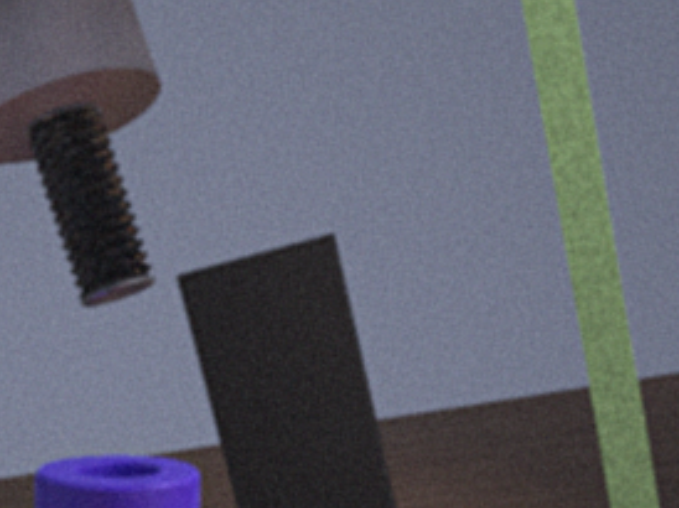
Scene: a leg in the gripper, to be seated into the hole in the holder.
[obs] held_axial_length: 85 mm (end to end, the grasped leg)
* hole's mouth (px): (117, 468)
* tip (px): (119, 294)
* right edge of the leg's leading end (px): (156, 282)
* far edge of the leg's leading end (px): (120, 299)
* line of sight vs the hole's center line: 78.9 degrees
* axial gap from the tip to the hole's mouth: 17 mm
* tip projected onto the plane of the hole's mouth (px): (118, 469)
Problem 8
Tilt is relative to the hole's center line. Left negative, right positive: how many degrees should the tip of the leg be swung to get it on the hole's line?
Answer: -18.3°
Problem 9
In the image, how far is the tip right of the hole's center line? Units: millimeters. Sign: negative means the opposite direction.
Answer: 0
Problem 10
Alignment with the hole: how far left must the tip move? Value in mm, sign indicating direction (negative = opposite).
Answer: 0
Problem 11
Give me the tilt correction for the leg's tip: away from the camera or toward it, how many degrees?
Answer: Away from the camera, 8.3°
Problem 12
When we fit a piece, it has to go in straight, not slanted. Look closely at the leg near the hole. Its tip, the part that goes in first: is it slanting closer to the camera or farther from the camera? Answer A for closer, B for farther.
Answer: A
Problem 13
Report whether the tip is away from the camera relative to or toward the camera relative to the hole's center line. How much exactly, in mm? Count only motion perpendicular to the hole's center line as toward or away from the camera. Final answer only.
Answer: 0 mm
